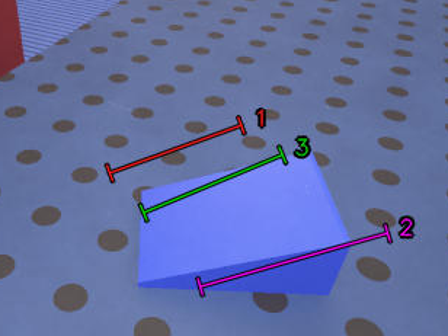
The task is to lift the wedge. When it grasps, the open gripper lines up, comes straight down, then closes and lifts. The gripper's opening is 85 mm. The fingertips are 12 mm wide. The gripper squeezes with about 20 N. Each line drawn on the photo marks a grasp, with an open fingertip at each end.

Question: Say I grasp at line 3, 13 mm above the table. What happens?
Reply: It slips out of the fingers as they lift.
